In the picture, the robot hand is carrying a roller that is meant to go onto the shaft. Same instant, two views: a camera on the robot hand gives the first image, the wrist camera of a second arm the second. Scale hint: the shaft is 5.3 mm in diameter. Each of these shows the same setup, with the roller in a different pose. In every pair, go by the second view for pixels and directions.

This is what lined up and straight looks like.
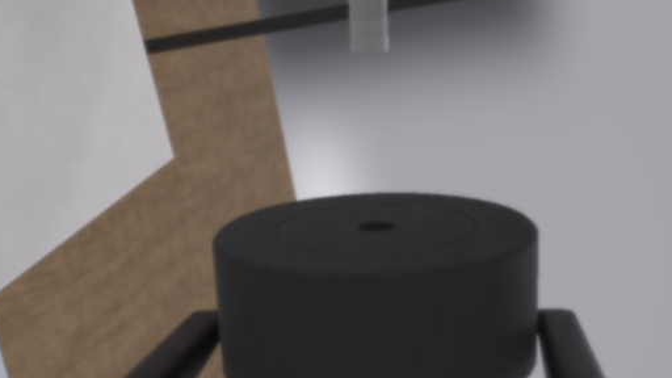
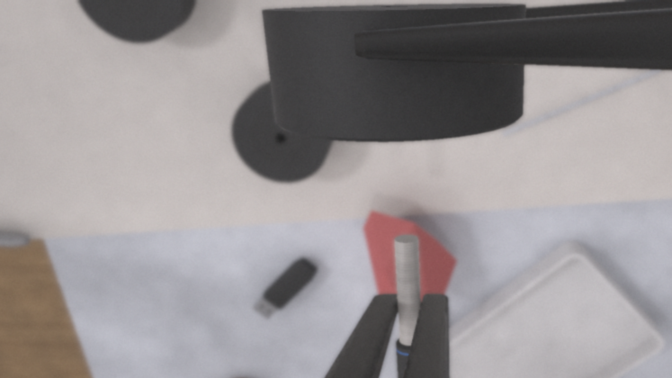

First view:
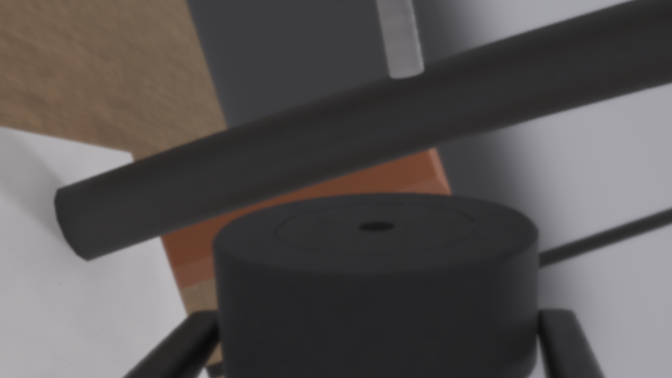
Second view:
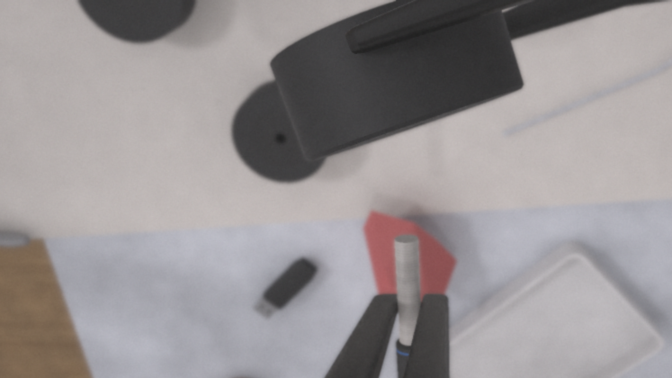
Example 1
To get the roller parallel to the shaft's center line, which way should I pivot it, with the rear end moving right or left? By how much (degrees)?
right, 17°

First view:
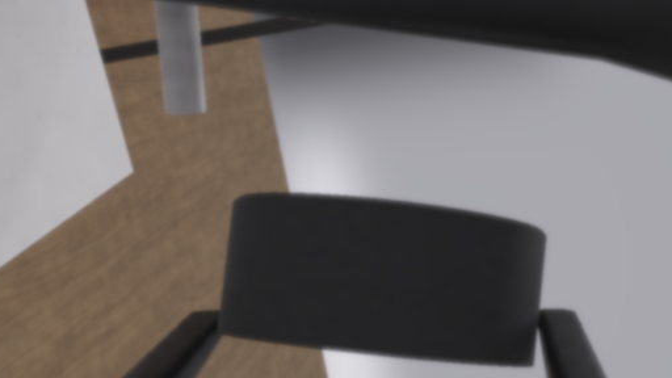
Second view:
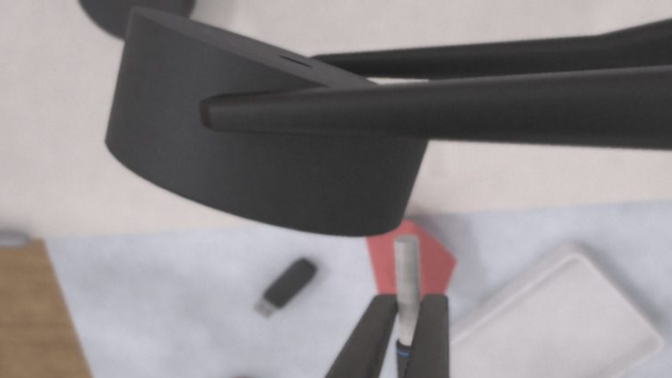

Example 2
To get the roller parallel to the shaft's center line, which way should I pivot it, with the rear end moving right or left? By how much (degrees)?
left, 21°

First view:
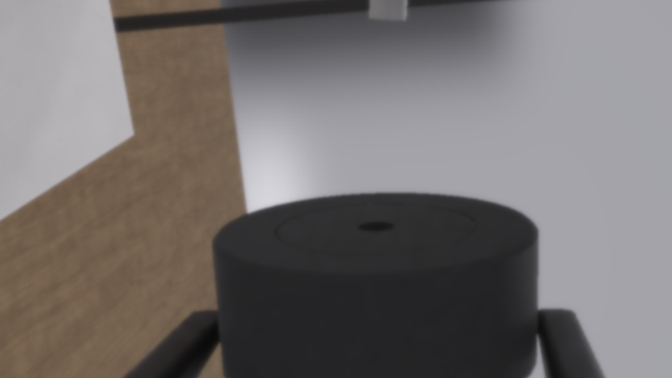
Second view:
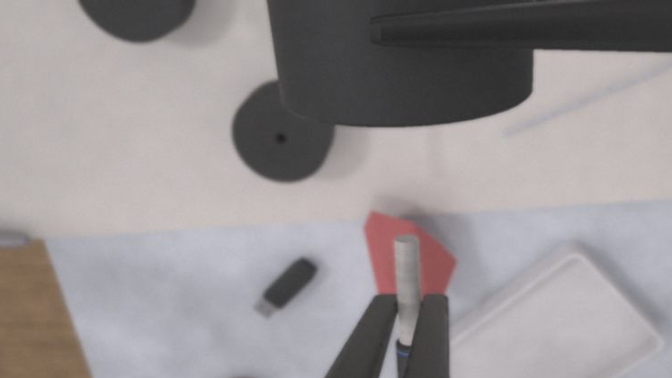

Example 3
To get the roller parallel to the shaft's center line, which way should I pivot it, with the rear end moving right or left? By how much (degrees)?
right, 1°

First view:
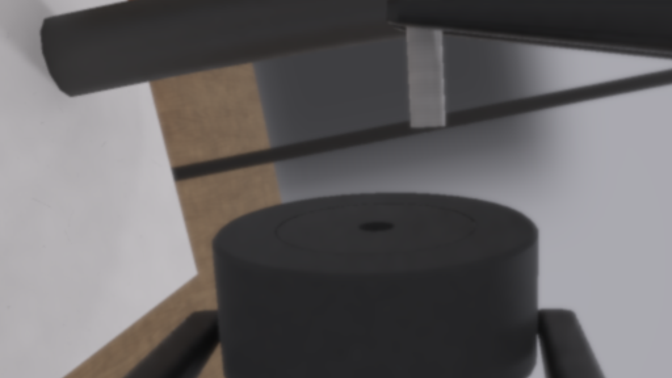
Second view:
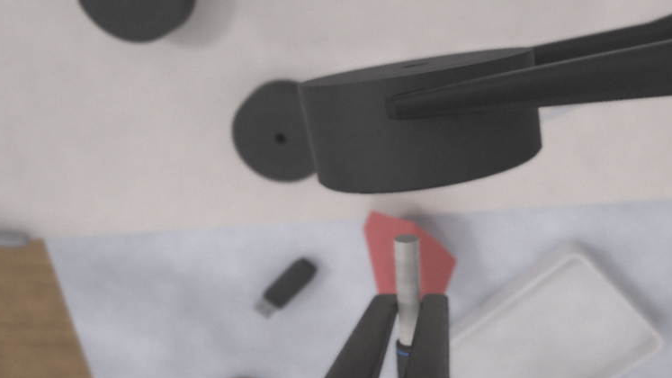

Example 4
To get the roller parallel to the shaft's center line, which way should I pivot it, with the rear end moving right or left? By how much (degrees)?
right, 7°

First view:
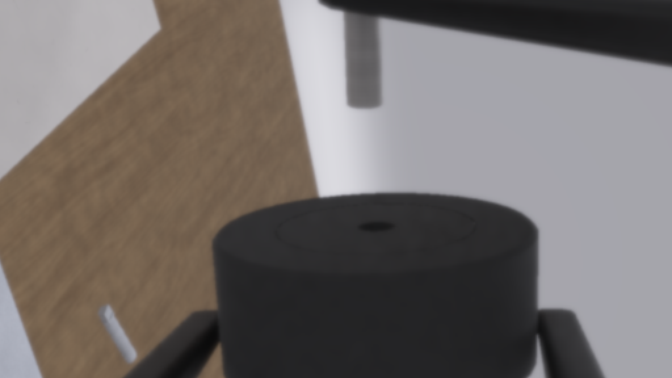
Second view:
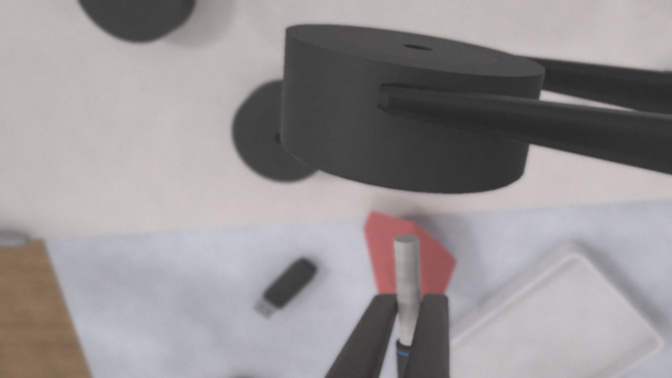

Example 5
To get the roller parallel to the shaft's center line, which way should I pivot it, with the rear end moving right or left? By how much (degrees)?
left, 10°
